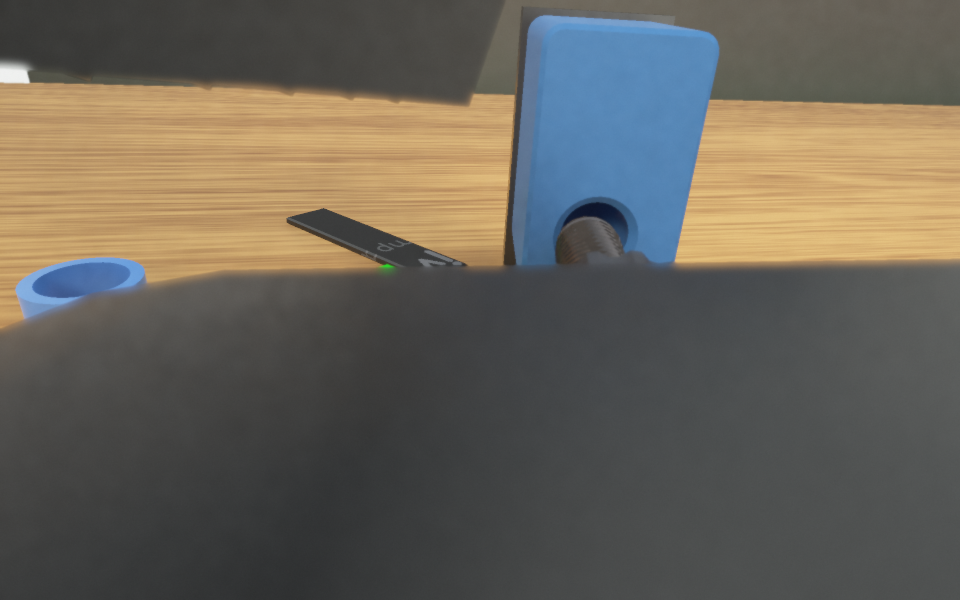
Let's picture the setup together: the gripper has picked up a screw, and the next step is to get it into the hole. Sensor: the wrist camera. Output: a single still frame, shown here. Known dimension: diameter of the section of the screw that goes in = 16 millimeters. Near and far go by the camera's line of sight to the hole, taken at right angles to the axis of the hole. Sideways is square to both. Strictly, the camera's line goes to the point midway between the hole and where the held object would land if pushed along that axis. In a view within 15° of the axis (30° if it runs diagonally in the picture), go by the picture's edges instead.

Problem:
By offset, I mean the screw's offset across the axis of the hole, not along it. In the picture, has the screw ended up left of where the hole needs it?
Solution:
Yes

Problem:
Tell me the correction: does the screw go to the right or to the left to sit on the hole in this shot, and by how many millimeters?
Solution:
To the right, 2.7 millimeters

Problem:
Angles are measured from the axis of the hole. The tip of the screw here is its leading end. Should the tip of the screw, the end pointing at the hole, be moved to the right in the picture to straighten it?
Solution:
No

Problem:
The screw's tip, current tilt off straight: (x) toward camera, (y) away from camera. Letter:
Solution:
y

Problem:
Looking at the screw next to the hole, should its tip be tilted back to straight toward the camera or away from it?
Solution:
Its tip should be tilted back toward the camera.

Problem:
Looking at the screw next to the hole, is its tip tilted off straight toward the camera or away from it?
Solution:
Its tip is tilted off away from the camera.
